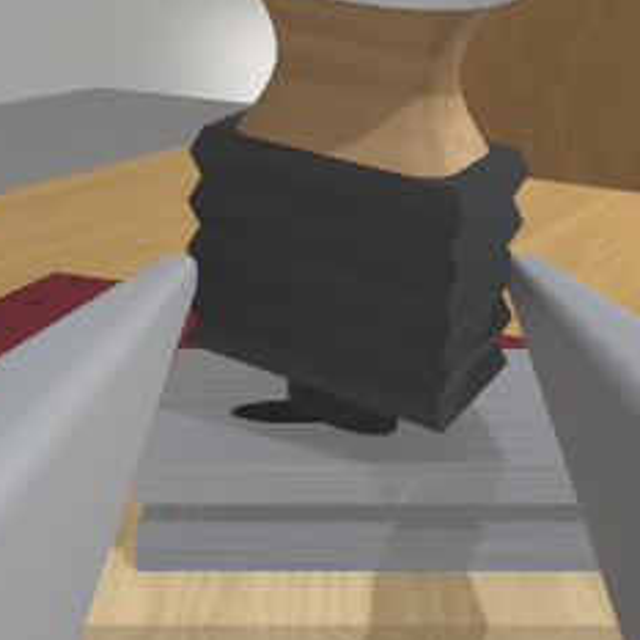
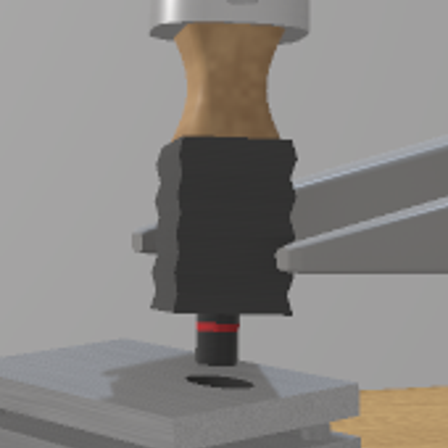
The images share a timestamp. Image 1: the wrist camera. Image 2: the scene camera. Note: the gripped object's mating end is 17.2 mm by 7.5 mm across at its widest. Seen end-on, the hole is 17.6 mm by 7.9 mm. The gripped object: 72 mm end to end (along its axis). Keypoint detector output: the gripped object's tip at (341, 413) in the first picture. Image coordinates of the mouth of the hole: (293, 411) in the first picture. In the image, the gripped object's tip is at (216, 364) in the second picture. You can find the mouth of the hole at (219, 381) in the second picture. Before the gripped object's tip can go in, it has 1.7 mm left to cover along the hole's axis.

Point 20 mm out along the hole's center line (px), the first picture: (292, 274)
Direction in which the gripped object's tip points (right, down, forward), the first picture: [-0.07, 0.96, 0.28]
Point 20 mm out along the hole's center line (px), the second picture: (216, 268)
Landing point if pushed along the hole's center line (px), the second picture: (216, 373)
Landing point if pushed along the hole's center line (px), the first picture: (341, 425)
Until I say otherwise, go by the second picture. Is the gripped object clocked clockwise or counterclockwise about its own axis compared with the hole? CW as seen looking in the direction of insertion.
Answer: Clockwise
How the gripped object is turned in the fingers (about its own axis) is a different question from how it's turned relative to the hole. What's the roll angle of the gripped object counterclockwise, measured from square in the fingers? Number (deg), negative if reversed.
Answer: -29
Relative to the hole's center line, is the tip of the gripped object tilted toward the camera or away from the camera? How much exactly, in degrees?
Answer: 7 degrees toward
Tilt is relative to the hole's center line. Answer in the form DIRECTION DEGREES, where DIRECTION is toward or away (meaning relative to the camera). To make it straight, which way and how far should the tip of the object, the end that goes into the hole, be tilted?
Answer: away 7
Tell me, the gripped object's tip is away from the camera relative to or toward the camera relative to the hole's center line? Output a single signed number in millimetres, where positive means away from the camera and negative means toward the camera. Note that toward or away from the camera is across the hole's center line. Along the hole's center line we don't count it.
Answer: 8
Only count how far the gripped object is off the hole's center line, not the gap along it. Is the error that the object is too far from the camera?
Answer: Yes
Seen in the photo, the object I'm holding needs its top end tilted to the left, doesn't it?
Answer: Yes
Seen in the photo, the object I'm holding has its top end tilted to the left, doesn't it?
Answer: No
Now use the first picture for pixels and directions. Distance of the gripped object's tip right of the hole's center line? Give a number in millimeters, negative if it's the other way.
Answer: 7
